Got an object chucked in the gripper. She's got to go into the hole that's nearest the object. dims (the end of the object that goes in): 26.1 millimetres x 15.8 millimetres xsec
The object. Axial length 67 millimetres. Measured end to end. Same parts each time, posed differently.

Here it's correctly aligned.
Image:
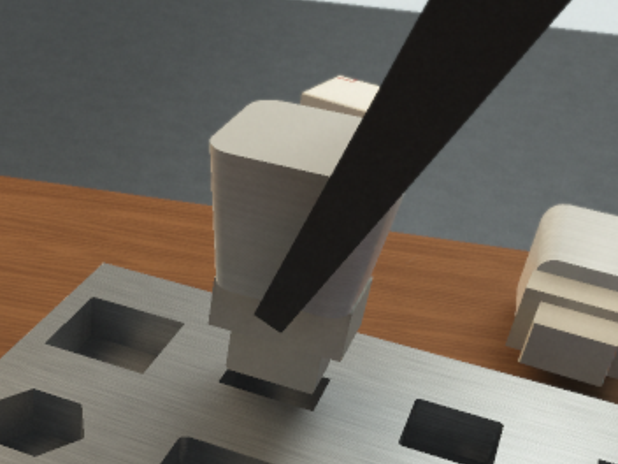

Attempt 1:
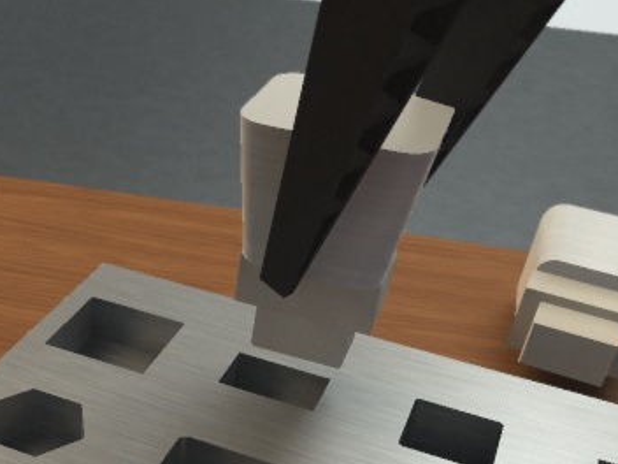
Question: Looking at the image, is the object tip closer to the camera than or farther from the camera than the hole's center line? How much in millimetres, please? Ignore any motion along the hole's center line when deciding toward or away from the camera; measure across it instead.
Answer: farther, 5.0 mm
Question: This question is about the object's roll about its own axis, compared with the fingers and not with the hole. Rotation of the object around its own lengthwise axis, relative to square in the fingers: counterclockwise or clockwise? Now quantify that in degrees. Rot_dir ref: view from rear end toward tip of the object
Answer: counterclockwise, 20 degrees
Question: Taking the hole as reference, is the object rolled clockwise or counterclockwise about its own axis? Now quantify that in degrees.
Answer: counterclockwise, 2 degrees
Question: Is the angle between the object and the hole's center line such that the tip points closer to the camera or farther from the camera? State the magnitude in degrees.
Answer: 0 degrees
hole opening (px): (274, 380)
